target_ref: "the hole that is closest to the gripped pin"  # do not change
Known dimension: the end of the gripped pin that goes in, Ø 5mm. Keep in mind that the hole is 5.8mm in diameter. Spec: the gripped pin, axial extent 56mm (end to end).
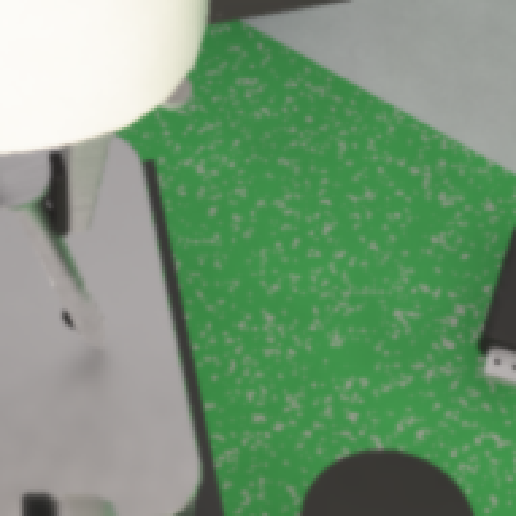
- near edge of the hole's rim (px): x=78, y=329
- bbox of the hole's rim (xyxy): [62, 301, 94, 329]
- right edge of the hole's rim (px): x=94, y=315
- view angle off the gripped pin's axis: 31 degrees
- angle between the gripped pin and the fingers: 14 degrees
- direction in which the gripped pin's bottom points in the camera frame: [0.27, 0.44, 0.86]
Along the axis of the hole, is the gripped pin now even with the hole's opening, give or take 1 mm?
yes
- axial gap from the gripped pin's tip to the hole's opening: 0.02 cm
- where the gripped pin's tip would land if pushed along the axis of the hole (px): x=102, y=348
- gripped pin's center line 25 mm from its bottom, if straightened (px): x=103, y=271
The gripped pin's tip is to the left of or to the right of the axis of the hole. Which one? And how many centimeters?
right, 0.42 cm
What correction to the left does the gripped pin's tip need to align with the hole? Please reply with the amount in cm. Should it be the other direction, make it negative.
0.42
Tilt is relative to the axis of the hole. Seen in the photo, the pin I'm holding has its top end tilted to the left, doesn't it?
Yes
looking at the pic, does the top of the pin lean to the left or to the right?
left
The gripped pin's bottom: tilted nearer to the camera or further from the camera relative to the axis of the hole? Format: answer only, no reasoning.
further
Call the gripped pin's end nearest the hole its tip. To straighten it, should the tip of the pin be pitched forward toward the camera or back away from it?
The tip should be pitched forward toward the camera.
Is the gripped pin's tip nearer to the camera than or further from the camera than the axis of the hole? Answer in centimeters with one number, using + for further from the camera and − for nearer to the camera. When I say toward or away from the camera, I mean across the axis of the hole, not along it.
-0.69
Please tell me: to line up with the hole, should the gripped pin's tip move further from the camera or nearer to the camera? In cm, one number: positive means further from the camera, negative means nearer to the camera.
0.69
